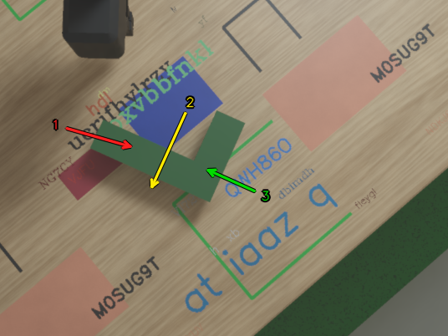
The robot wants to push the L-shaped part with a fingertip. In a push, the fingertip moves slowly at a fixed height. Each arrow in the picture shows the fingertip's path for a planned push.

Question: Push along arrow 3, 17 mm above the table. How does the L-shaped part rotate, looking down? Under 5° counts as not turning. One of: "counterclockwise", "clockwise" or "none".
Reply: none
